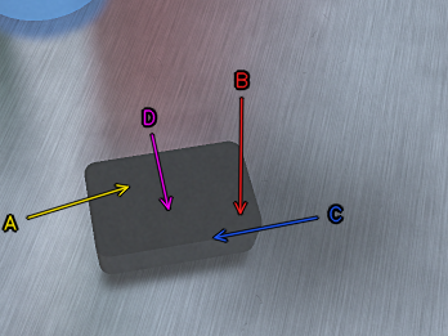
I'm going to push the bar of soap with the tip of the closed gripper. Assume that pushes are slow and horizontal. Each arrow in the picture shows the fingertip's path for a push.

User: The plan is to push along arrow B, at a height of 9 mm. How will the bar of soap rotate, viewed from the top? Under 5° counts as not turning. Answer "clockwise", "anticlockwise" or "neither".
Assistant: clockwise
